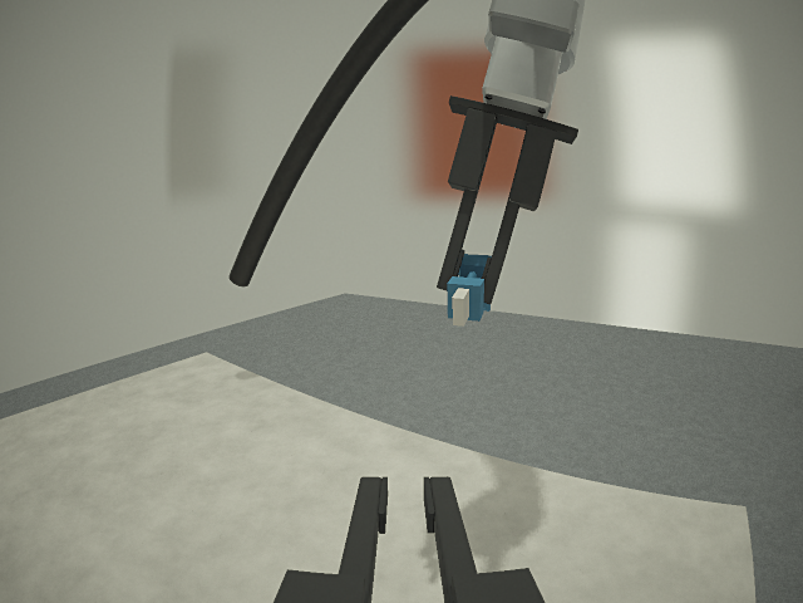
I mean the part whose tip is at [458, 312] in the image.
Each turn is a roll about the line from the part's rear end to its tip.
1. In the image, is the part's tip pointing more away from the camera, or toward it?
Toward
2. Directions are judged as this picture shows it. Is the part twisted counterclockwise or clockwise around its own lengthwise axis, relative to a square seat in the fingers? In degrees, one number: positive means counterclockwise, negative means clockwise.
15
